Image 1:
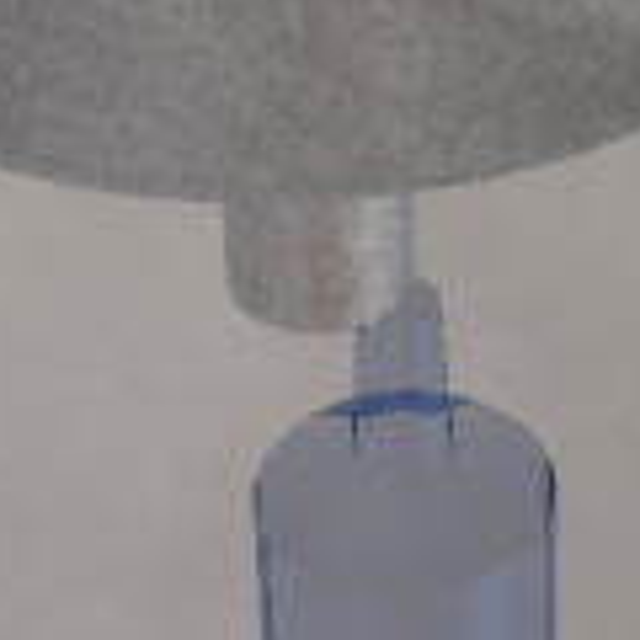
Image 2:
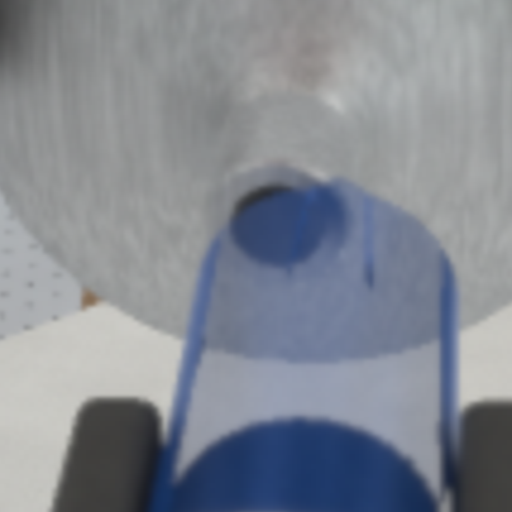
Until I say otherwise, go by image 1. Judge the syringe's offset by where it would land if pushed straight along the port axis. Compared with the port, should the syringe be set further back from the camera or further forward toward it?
Further back
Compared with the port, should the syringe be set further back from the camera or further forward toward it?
Further back
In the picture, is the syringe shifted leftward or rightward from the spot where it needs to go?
It's shifted rightward.
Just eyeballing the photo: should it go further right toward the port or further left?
It should go further left.
